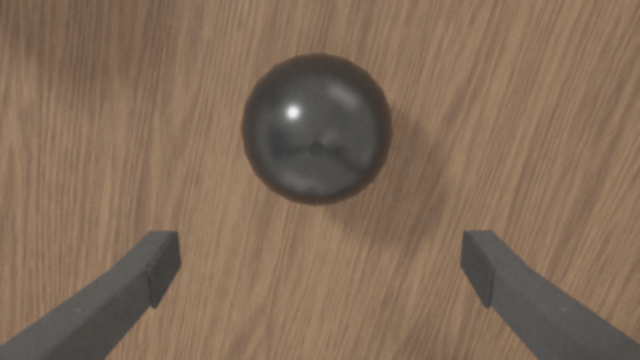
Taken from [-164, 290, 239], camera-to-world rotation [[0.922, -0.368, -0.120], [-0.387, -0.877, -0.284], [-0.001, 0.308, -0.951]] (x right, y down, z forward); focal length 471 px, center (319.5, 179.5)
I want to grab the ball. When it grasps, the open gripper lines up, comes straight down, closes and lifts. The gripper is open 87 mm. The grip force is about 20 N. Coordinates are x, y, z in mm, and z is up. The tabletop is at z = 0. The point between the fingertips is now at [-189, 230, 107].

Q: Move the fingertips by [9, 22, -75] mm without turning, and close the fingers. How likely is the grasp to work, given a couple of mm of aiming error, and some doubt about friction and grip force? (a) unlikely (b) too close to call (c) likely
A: c

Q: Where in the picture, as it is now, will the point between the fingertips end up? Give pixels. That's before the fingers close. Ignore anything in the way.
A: [319, 123]

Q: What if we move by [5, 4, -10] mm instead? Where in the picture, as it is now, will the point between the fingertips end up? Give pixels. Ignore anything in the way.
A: [330, 217]

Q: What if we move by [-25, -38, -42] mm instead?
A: [299, 299]

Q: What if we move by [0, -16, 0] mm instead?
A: [339, 288]

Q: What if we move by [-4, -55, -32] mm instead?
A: [363, 330]

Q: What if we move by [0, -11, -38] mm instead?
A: [331, 228]

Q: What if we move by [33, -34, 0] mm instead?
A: [456, 300]

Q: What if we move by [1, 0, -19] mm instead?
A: [324, 222]

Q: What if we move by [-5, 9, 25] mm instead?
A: [290, 269]
